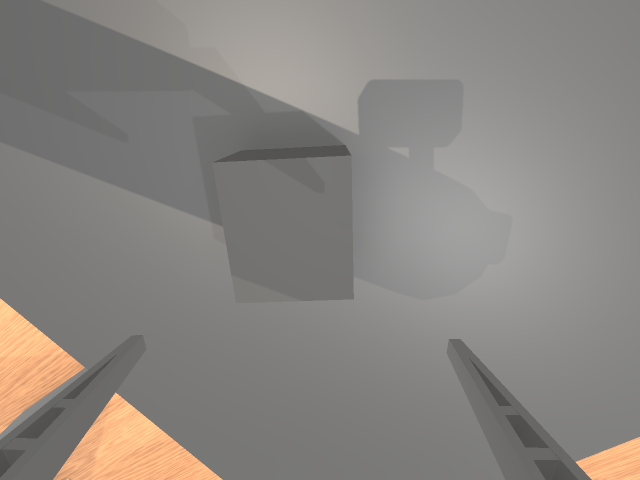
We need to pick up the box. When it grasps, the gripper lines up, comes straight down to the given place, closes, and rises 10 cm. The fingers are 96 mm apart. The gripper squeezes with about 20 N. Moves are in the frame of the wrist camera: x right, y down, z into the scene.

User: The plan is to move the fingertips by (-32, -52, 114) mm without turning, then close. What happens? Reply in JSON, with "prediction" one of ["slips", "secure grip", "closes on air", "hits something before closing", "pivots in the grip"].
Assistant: {"prediction": "hits something before closing"}

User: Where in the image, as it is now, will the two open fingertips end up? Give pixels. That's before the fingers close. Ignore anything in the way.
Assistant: (189, 211) and (332, 212)

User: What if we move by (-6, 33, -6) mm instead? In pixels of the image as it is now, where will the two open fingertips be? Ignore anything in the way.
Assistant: (113, 458) and (434, 465)

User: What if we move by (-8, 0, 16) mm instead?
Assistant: (145, 328) and (407, 331)

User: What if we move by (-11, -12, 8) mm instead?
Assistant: (125, 298) and (404, 301)

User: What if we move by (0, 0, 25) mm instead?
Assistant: (179, 322) and (422, 324)
